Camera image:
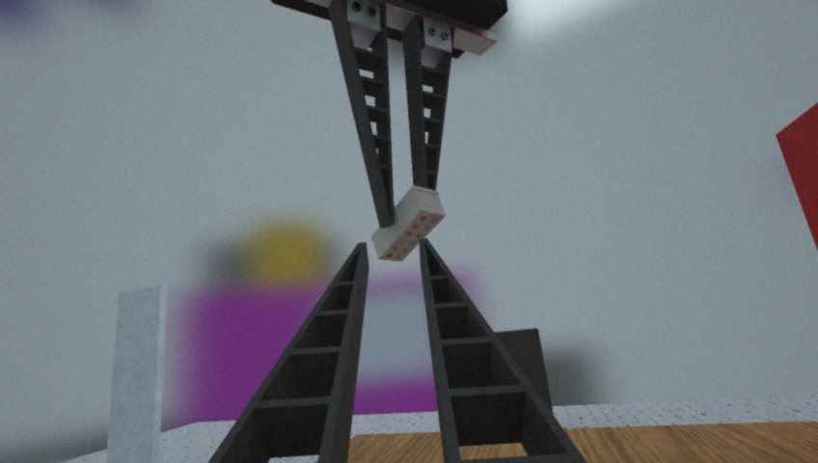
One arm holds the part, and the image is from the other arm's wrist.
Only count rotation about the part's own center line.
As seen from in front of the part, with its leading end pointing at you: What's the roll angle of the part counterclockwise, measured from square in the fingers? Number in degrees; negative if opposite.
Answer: -8
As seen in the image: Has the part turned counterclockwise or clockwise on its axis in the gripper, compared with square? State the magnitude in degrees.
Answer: clockwise, 8°
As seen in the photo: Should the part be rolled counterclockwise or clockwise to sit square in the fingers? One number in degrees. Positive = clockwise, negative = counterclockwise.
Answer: -8
